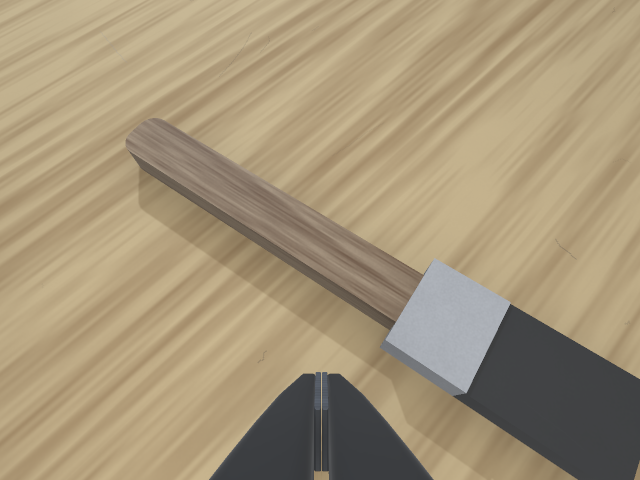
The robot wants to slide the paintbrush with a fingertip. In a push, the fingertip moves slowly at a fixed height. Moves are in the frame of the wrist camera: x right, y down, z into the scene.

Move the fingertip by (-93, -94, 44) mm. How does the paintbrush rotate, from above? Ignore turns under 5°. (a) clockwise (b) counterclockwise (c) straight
c

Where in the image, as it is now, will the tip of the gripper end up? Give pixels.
(87, 119)

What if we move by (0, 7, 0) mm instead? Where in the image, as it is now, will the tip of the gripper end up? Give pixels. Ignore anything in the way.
(321, 421)

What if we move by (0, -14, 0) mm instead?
(321, 349)
